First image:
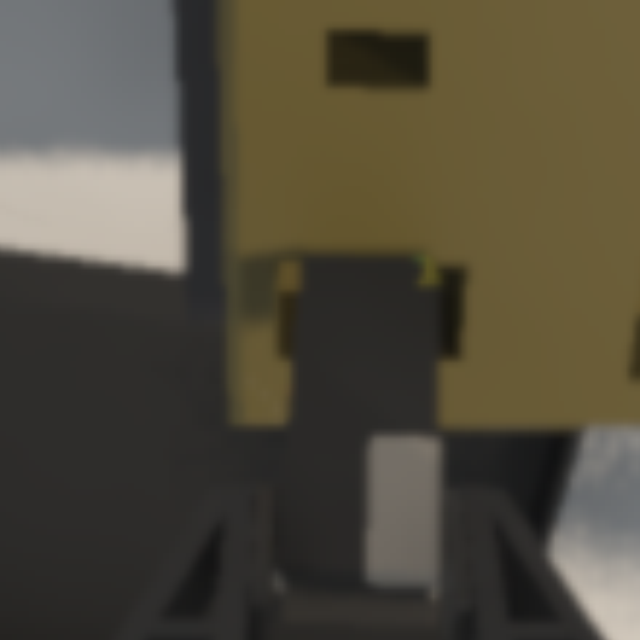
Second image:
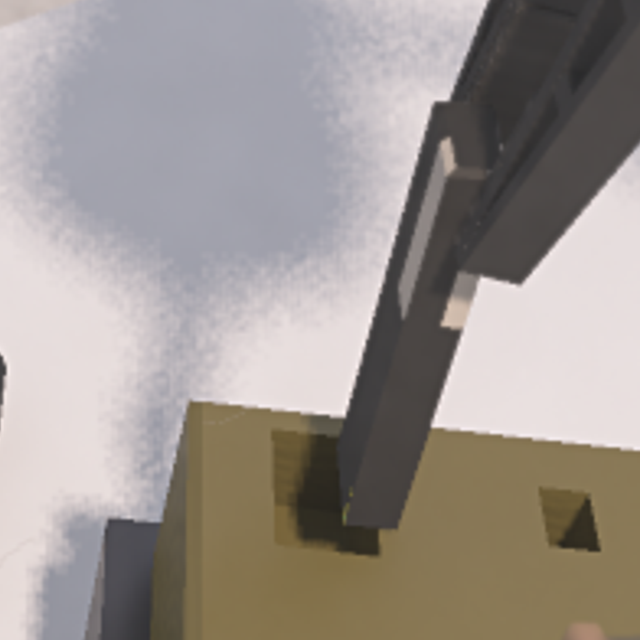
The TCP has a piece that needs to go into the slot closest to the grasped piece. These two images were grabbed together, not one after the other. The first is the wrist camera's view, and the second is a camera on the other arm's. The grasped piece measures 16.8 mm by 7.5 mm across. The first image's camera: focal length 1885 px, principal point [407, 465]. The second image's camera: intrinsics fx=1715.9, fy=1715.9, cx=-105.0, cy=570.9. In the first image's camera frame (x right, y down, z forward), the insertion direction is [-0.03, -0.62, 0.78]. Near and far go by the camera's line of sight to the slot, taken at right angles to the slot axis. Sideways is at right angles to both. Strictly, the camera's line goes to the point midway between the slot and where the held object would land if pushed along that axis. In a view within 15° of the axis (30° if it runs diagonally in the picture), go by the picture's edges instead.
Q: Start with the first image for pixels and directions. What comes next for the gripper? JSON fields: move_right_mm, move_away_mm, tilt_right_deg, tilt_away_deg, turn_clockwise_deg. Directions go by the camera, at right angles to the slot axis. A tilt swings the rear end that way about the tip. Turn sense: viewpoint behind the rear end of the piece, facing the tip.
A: {"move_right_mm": 0.1, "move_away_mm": 5.8, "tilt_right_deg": 2, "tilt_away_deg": -1, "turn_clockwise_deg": 0}
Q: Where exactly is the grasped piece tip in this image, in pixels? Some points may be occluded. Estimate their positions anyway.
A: [369, 276]
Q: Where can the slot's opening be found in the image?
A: [370, 312]
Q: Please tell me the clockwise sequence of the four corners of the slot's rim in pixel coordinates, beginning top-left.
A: [275, 262], [468, 265], [461, 361], [276, 359]
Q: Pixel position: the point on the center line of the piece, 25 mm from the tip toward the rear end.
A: [364, 398]
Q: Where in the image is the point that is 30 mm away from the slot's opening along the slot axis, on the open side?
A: [375, 459]
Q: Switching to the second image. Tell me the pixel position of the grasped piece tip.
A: [364, 491]
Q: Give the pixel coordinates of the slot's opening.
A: [324, 491]
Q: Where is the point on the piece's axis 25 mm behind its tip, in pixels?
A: [406, 356]
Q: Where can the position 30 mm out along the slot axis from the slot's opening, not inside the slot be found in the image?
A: [375, 332]
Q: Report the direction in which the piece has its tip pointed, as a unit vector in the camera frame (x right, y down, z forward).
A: [-0.02, 0.70, 0.72]
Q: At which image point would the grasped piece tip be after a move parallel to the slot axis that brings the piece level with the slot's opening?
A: [364, 493]
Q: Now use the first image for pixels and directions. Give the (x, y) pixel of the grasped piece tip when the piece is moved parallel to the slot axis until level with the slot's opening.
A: [369, 274]
